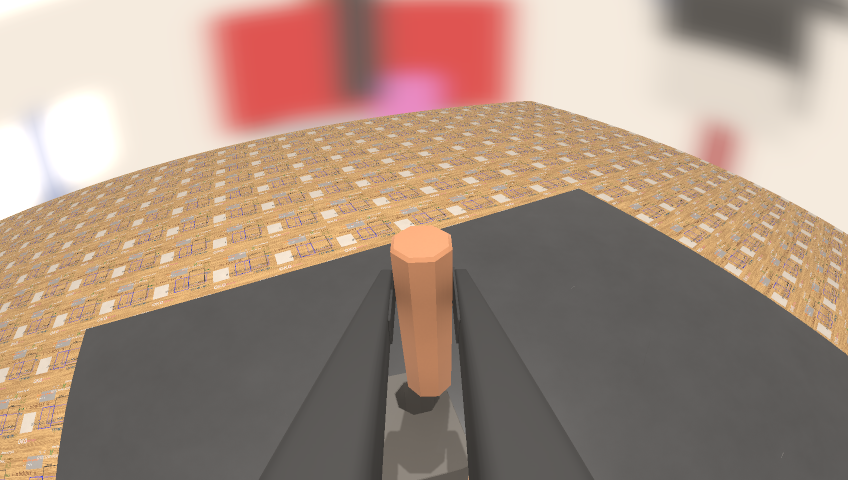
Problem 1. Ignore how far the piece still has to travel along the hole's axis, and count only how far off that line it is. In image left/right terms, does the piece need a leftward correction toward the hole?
Yes

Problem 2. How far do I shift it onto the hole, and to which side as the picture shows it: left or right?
6.7 mm to the left

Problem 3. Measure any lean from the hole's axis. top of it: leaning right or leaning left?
left

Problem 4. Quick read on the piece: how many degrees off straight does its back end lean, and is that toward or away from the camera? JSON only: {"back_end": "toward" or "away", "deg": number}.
{"back_end": "toward", "deg": 3.7}

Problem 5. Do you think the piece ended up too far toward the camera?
No

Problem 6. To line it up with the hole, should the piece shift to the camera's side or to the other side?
the camera's side
